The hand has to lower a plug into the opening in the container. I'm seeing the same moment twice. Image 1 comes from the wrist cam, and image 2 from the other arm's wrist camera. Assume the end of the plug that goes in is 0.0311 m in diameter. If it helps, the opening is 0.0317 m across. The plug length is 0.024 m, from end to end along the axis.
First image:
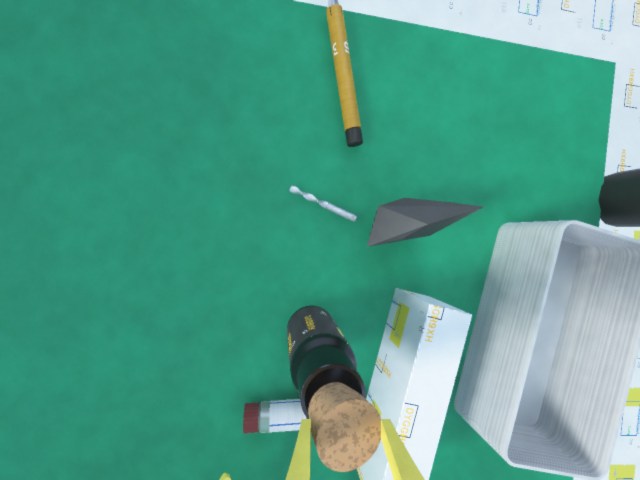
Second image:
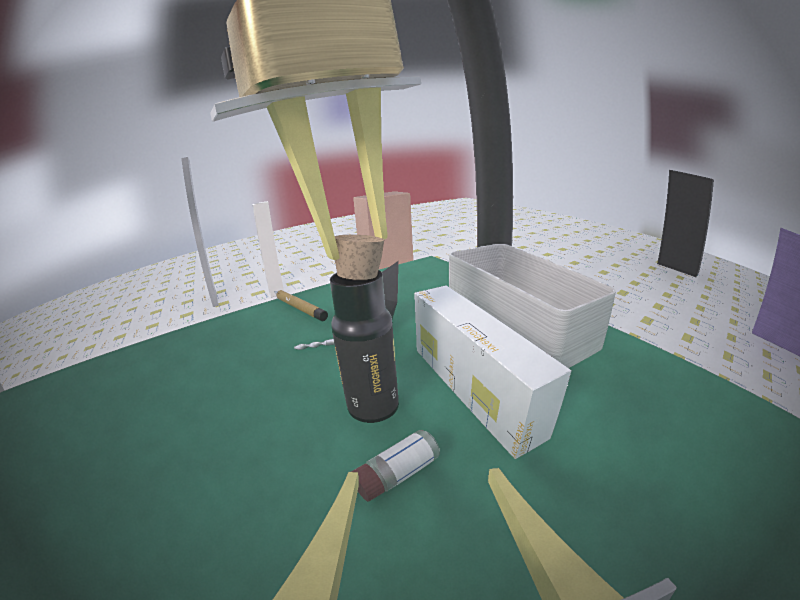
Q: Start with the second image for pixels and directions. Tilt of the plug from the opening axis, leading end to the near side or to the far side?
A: Near side
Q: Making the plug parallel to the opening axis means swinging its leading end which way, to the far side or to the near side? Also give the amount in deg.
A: 5 degrees to the far side
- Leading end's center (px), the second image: (356, 274)
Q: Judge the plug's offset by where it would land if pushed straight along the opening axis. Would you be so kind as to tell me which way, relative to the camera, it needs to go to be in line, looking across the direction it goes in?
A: Away from the camera
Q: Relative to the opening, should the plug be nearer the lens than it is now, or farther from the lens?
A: Farther
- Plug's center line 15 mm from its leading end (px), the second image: (358, 251)
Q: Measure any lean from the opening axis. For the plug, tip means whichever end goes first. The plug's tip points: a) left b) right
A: a
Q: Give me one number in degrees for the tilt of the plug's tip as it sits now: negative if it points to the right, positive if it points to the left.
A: +9°
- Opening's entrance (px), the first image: (333, 396)
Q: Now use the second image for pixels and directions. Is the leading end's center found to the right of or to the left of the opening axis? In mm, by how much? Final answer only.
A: 0.8 mm right
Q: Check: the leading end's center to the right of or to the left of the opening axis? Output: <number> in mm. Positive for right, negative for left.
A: 0.8
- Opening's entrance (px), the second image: (355, 275)
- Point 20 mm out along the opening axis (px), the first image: (341, 419)
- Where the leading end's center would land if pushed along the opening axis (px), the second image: (357, 277)
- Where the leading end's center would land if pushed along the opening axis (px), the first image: (331, 404)
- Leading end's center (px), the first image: (332, 407)
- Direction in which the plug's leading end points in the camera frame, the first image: [-0.31, -0.03, 0.95]
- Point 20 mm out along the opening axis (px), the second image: (352, 247)
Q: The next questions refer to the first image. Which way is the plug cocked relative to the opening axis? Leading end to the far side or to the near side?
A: Near side
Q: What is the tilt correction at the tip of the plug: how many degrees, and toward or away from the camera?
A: 3° away from the camera
